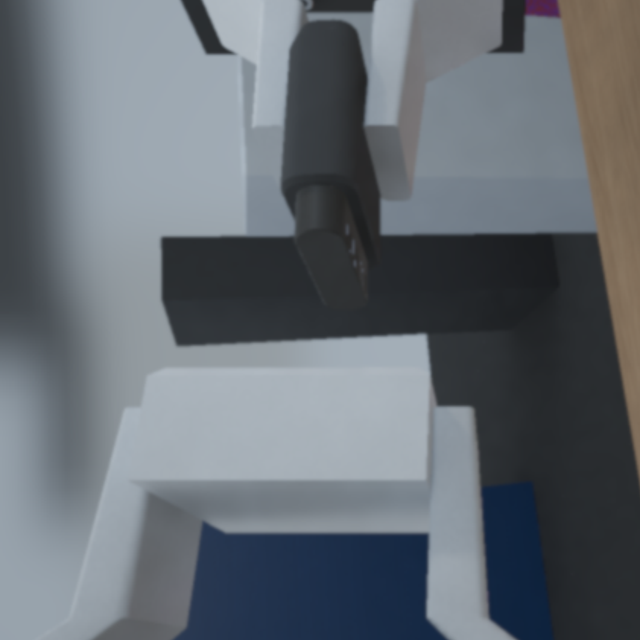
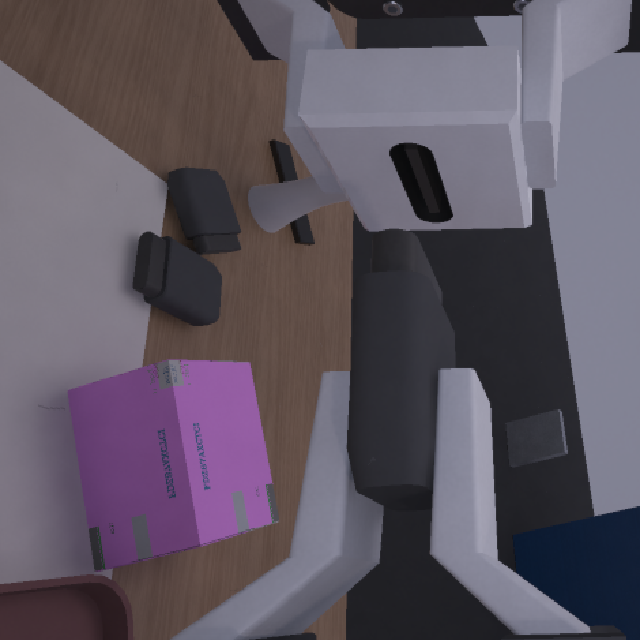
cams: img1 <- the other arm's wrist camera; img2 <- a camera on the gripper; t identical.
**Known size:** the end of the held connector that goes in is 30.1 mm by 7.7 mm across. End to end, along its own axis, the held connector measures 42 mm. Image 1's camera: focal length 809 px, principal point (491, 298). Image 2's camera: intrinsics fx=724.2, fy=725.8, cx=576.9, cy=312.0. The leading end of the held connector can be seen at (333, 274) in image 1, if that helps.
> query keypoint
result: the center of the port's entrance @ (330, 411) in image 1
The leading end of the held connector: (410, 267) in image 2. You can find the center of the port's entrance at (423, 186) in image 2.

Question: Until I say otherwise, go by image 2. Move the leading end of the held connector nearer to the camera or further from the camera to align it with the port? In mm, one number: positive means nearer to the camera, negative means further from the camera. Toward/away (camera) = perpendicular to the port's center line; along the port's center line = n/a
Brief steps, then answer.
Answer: Image 2: leading end at (410, 267), port at (423, 186)
Image 1: leading end at (333, 274), port at (330, 411)
Let g be the gap along the axis, d the offset away from image 2's camera, and s the offset to the right in image 2
s ≈ -1.5 mm
In image 2 it looks 15.0 mm out along the axis: 0.86 g + 0.52 d = 15.0
In image 1 it looks 22.4 mm out along the axis: 0.96 g - 0.26 d - 0.13 s = 22.4
Solving: g = 21.4 mm, d = -6.5 mm
Final answer: -6.5
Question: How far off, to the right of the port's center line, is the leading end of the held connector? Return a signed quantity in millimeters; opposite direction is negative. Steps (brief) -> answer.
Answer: Leading end at (410, 267), port at (423, 186)
Gap along the axis ≈ 21.4 mm
Pushed straight in, it lands at (417, 168)
Its miss has a component of 7.8 px to the left
Scale that way ≈ 5.12 px/mm
Offset = 7.8 / 5.12 = 1.5 mm
Final answer: -1.5
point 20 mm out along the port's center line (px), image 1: (340, 299)
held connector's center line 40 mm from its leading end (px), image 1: (339, 82)
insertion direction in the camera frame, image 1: [0.00, 0.91, -0.42]
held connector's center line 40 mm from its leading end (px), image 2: (407, 487)
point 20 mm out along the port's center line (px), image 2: (417, 275)
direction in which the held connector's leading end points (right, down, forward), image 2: [-0.07, -0.92, 0.38]
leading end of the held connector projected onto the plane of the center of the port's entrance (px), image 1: (322, 398)
